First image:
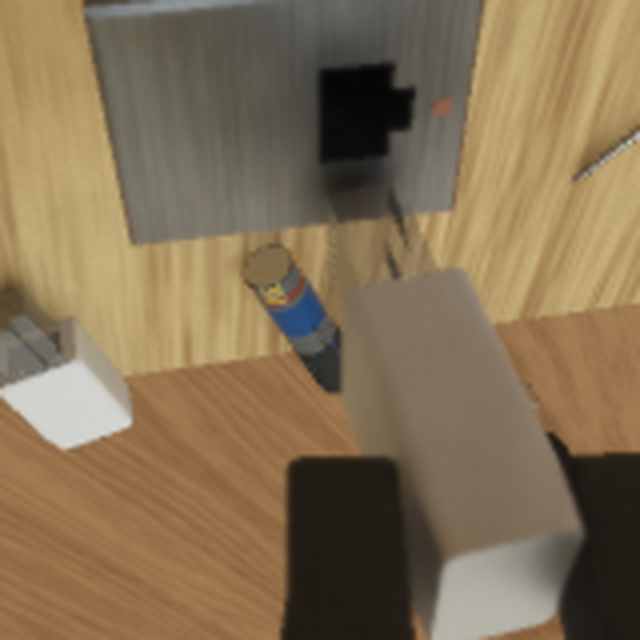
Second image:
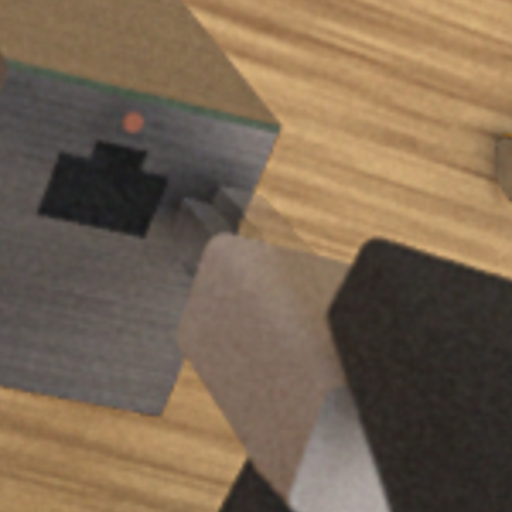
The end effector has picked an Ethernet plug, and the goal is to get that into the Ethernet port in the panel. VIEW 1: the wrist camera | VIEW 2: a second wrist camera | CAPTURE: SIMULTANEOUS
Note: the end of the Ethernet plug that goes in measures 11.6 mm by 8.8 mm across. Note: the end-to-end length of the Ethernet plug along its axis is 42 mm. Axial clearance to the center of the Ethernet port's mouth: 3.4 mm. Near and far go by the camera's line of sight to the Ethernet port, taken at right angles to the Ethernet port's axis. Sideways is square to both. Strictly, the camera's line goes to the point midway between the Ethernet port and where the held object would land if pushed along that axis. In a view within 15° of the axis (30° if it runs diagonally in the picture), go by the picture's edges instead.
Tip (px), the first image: (356, 226)
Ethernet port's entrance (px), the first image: (355, 114)
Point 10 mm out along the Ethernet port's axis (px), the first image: (373, 187)
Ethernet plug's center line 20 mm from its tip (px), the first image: (416, 375)
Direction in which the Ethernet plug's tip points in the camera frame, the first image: [-0.23, -0.72, 0.66]
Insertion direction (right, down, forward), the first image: [-0.12, -0.76, 0.64]
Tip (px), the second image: (223, 238)
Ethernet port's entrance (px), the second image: (103, 195)
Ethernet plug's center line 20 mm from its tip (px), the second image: (297, 331)
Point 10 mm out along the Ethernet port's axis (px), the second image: (130, 247)
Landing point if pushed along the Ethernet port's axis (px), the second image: (212, 221)
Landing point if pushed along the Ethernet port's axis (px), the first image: (350, 203)
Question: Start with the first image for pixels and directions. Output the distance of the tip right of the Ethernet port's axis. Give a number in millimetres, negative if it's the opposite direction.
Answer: -2.6
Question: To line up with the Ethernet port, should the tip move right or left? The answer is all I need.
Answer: Right
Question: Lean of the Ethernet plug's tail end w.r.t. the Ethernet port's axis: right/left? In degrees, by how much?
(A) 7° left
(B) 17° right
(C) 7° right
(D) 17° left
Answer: C
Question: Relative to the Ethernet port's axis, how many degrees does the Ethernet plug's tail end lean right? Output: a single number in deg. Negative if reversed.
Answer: 7
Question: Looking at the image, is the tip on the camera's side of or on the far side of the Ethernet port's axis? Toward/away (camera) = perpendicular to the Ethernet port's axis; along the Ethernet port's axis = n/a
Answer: Far side
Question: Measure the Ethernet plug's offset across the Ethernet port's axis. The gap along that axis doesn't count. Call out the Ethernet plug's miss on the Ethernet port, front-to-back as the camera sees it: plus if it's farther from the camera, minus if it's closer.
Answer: +12.4 mm
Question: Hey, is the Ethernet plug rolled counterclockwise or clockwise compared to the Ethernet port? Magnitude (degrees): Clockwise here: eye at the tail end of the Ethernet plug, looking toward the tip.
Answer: 0°
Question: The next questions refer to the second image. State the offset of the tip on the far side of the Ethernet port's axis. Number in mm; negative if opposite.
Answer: 9.4
